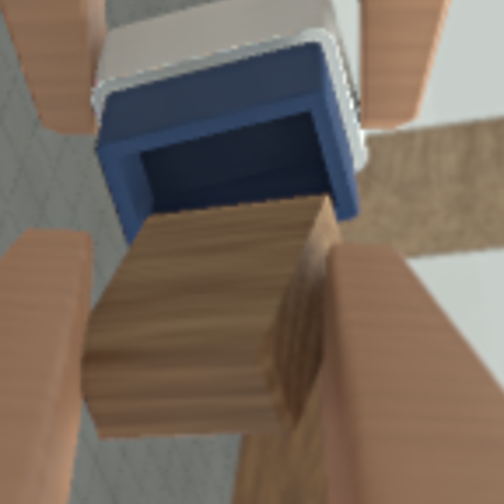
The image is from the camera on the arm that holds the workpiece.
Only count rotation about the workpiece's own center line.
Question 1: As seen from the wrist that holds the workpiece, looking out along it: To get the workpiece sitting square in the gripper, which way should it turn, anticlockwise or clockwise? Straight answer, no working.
clockwise
